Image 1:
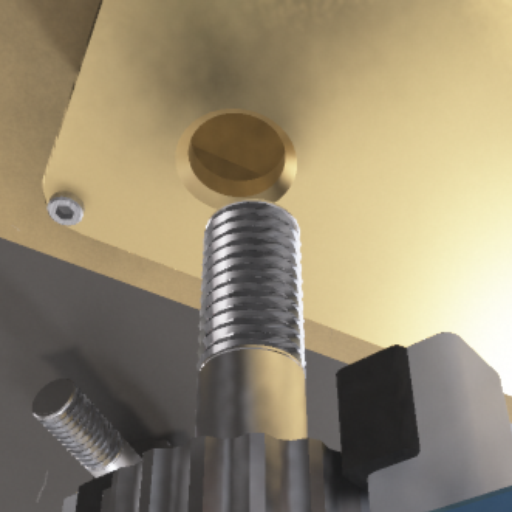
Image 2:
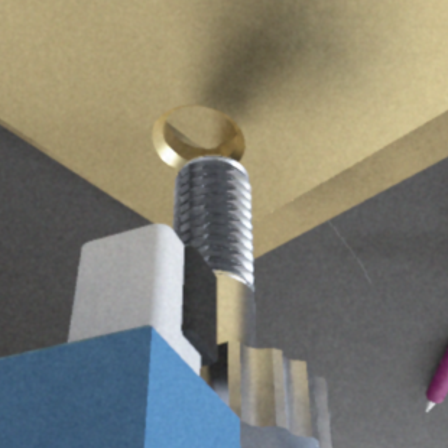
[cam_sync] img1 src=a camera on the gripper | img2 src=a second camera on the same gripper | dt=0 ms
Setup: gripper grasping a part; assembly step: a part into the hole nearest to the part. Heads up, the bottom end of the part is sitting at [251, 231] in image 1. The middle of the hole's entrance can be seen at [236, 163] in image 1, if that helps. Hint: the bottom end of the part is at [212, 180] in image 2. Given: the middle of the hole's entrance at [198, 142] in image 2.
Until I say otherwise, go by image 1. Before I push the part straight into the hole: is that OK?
No. Swing the part's tail end 3° to the left and 6° toward the viewer, pivoting on its tip. Move the part 3.8 mm to the left and 3.7 mm toward the viewer. Then slide it straight in.
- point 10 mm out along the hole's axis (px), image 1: [232, 199]
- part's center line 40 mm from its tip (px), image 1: [251, 443]
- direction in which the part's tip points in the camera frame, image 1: [0.00, -0.82, 0.57]
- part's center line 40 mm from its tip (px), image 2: [211, 348]
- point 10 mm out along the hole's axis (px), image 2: [192, 174]
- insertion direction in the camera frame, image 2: [0.12, -0.82, 0.55]
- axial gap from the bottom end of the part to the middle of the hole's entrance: 13.1 mm
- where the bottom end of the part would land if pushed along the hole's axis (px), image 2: [220, 137]
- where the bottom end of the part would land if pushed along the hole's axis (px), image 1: [255, 183]
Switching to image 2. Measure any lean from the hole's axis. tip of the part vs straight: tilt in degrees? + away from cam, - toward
+2°
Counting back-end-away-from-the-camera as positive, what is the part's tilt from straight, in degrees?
-2 degrees
